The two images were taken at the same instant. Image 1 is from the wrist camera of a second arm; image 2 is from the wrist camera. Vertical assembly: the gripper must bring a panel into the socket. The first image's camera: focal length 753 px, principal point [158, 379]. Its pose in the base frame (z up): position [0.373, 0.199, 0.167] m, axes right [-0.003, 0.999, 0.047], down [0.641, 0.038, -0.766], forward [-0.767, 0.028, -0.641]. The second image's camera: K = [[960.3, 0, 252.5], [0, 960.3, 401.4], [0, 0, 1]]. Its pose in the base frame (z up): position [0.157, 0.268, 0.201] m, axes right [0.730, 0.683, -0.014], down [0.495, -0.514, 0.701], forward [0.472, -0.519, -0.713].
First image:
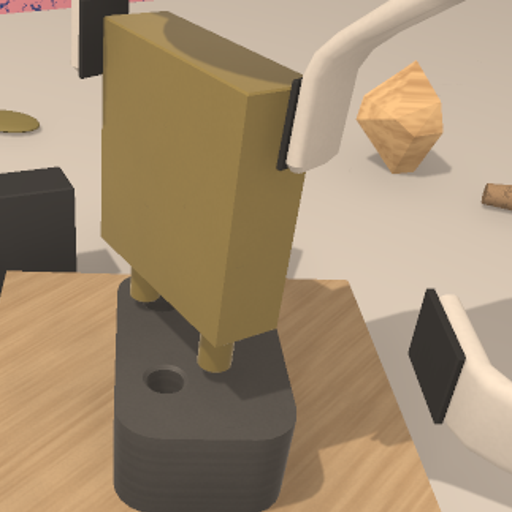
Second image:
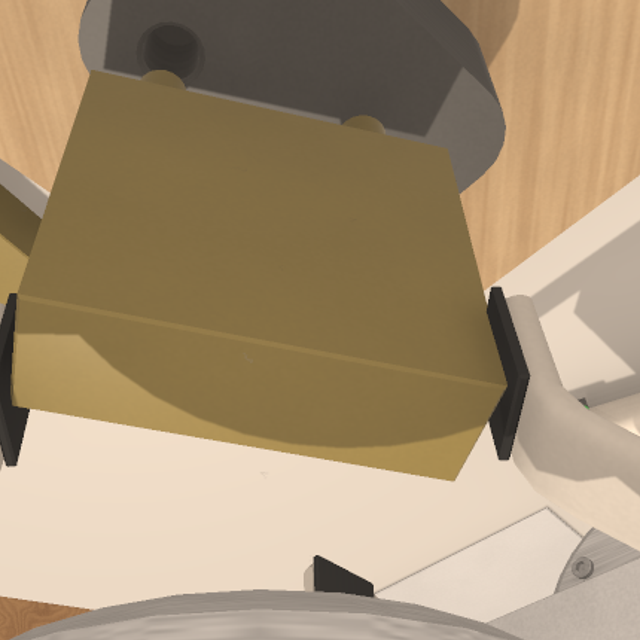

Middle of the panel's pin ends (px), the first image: [177, 327]
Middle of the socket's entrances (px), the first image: [163, 336]
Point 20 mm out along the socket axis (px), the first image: [167, 272]
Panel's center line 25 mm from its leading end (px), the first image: [184, 243]
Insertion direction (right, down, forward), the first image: [-0.05, 0.77, 0.64]
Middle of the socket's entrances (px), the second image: [249, 120]
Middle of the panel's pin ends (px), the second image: [263, 114]
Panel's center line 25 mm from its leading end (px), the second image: [260, 192]
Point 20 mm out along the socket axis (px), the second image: [247, 181]
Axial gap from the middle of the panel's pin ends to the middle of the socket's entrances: 3.2 mm
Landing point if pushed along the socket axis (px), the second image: [263, 105]
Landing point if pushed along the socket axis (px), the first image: [176, 337]
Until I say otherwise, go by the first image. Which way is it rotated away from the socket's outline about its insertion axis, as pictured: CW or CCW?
CCW
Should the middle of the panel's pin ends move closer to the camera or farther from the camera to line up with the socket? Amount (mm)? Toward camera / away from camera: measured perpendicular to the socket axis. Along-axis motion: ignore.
0.3 mm closer
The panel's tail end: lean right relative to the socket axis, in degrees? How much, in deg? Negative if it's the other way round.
0
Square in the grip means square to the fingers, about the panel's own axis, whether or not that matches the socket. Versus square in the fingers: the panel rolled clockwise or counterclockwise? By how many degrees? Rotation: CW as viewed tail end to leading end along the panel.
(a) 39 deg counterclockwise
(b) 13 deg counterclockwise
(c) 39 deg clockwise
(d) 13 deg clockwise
d
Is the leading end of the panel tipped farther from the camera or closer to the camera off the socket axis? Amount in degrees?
1 deg closer
